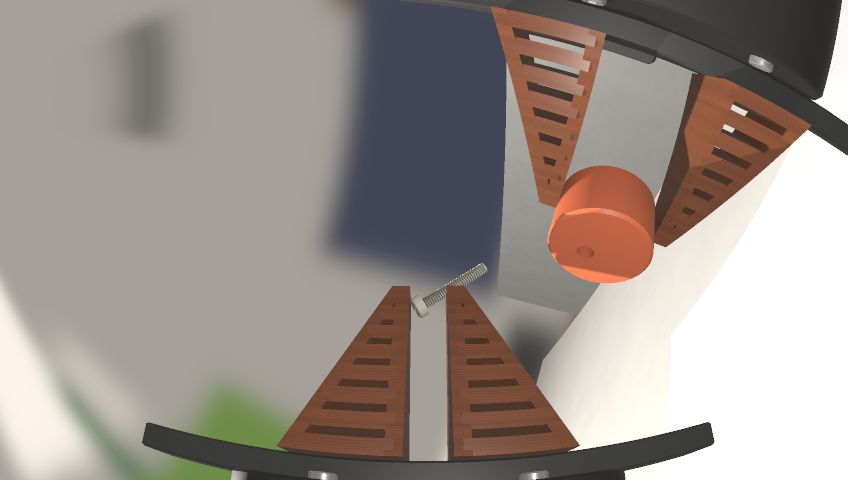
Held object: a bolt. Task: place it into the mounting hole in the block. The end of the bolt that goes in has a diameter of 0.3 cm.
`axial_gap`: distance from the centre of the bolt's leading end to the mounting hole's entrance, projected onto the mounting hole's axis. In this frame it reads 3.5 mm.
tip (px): [484, 267]
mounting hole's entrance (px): [585, 252]
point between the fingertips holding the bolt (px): [428, 294]
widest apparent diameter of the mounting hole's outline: 18 px
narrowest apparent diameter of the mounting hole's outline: 12 px
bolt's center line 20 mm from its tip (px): [421, 305]
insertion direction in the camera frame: [0.42, -0.73, 0.55]
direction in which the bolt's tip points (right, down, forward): [0.85, -0.47, 0.26]
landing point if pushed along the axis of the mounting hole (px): [488, 257]
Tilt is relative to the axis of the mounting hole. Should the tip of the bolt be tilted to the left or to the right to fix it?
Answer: The tip should be tilted to the left.
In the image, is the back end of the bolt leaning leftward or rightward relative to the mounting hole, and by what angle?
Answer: Leftward, 33°
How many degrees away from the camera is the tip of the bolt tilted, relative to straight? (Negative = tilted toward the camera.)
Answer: -3°
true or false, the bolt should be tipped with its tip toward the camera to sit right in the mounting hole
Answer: false
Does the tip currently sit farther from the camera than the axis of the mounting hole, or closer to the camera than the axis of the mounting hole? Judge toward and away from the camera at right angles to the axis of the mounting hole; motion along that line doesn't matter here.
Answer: farther
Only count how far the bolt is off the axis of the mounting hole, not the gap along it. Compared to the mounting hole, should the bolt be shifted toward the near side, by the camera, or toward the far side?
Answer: Toward the near side, 15.0 mm.
